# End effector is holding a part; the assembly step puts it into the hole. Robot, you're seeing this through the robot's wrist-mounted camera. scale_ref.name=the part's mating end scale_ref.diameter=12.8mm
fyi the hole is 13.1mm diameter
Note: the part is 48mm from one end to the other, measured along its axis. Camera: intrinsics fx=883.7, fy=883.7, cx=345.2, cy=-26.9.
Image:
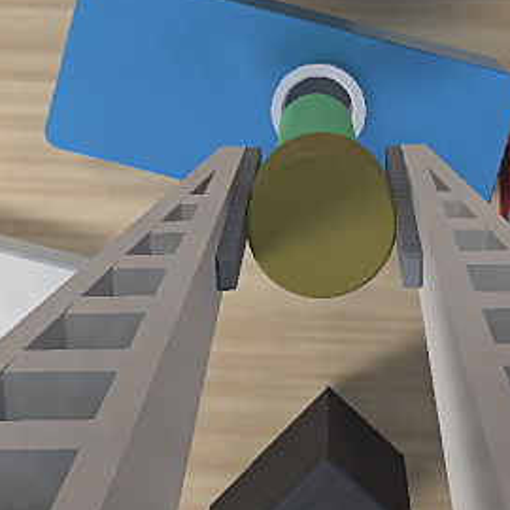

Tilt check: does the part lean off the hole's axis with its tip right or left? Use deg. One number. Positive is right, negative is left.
-2
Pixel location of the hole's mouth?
(318, 110)
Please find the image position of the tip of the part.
(316, 130)
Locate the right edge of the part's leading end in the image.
(353, 129)
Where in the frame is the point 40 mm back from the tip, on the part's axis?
(321, 205)
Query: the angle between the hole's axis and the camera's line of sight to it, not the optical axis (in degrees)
13 degrees
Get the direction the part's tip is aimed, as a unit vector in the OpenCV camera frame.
[-0.05, -0.06, 1.00]
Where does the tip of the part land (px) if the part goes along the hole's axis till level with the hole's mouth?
(317, 111)
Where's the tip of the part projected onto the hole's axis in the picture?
(316, 129)
